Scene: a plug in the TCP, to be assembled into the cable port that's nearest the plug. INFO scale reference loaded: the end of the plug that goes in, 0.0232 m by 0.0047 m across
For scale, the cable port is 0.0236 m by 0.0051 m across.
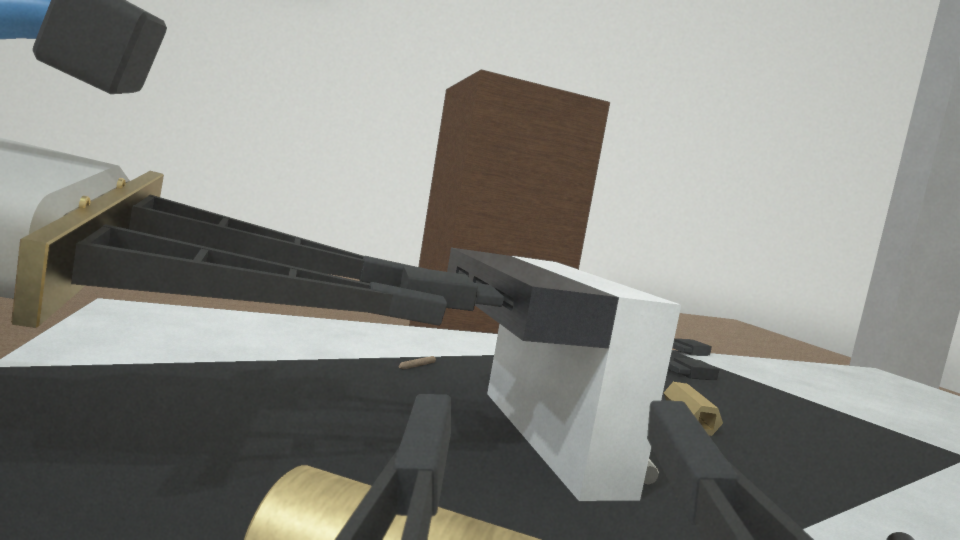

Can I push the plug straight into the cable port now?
No. Tilt the plug's tail end 5° closer to the camera, pivoting on its tip. Shift the plug 1 mm down in the image and 5 mm closer to the camera. Then guide it straight in.
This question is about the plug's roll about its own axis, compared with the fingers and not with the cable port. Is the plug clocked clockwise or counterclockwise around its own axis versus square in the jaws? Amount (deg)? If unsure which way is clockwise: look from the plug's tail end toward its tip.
Counterclockwise, 7°
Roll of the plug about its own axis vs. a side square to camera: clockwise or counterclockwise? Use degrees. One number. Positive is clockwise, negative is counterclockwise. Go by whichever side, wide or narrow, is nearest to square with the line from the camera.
11
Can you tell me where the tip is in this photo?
(496, 295)
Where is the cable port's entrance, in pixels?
(503, 299)
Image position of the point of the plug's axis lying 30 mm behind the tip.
(425, 286)
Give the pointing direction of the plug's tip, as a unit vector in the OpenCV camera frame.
[0.96, 0.14, 0.24]
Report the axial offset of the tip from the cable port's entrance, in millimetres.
1 mm
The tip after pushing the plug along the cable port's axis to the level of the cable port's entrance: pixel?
(498, 296)
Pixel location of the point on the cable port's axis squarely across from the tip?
(500, 298)
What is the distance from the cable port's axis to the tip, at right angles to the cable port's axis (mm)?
5 mm
